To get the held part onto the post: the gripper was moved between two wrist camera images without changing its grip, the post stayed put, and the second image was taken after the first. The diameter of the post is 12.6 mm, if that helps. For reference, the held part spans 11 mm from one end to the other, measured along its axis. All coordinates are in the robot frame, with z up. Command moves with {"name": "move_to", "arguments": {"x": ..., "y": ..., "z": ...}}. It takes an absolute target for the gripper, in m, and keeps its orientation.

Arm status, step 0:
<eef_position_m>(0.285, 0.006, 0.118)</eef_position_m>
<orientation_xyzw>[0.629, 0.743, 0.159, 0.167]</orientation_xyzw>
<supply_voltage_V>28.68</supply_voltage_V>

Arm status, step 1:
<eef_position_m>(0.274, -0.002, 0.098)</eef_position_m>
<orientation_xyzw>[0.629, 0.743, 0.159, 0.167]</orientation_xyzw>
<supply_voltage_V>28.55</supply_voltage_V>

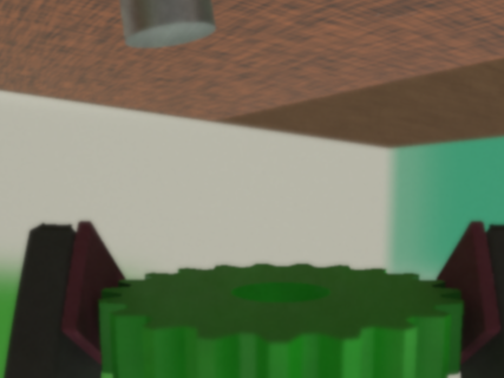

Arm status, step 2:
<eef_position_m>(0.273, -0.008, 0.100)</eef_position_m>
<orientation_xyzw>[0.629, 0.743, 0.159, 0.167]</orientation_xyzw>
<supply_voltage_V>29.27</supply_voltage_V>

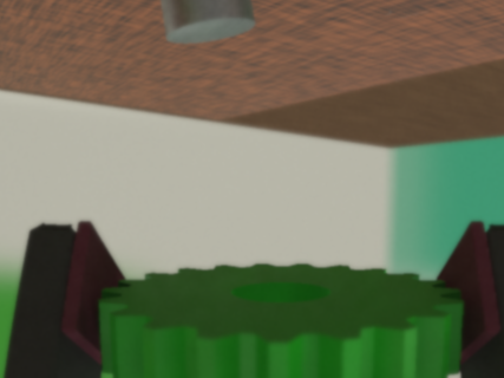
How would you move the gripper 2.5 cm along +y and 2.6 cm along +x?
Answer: {"name": "move_to", "arguments": {"x": 0.299, "y": 0.017, "z": 0.100}}
